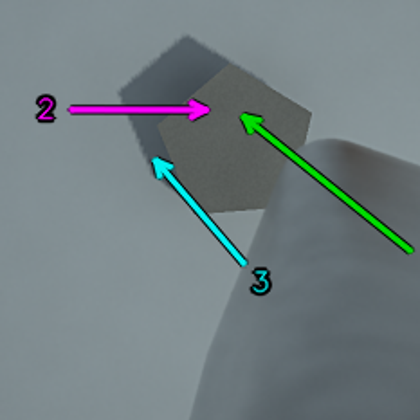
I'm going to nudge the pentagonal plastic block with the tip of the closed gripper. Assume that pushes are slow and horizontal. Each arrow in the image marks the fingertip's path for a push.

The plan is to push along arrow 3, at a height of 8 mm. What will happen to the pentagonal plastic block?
It slides, and turns clockwise by about 45° (seen from above).
